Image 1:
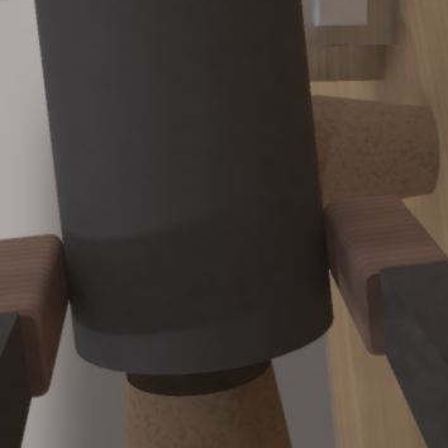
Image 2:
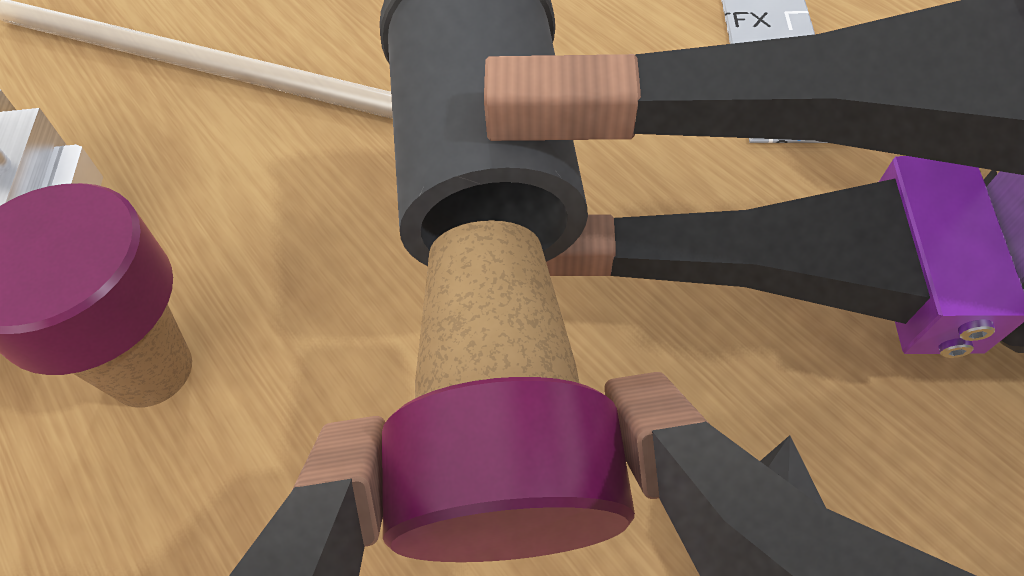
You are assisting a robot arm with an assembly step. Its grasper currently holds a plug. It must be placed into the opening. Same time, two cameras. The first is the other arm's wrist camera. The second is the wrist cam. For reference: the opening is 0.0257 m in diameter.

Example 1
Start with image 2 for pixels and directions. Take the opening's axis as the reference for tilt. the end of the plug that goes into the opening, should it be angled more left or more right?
left
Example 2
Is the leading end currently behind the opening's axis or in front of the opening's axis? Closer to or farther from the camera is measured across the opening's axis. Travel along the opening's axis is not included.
In front
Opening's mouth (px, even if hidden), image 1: [204, 326]
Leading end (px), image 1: [198, 365]
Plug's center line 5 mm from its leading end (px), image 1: [202, 402]
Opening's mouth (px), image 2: [494, 227]
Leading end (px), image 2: [485, 252]
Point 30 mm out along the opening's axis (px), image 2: [516, 387]
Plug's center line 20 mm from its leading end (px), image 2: [494, 360]
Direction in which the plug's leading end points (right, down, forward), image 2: [-0.09, -0.87, 0.49]
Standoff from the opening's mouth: 5.7 mm
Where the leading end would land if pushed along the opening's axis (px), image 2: [482, 225]
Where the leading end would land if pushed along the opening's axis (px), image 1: [193, 322]
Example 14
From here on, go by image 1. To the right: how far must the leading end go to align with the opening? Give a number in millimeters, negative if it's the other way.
+1.3
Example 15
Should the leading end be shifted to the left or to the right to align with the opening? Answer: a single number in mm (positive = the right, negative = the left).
+1.3
